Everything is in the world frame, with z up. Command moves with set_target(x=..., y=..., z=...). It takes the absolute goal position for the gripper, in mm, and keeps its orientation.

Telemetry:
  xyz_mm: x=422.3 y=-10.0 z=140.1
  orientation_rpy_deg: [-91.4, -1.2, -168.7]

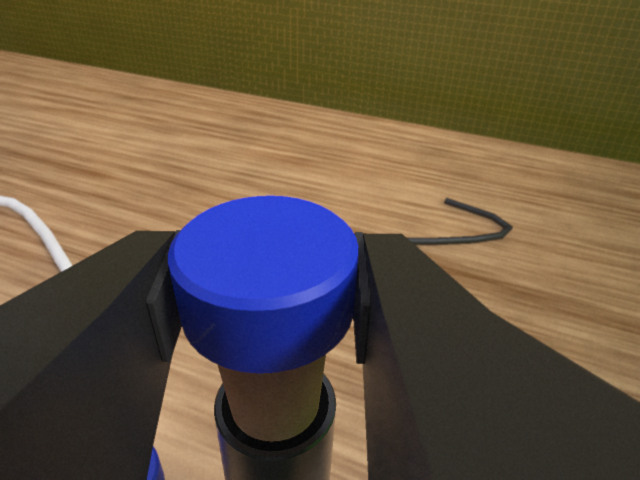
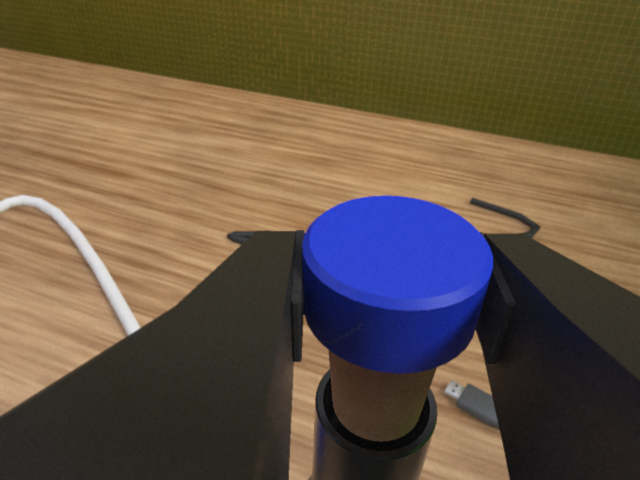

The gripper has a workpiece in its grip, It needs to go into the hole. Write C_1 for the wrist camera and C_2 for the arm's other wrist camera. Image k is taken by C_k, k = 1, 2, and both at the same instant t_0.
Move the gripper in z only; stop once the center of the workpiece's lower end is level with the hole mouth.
set_target(x=422.3, y=-10.0, z=139.7)
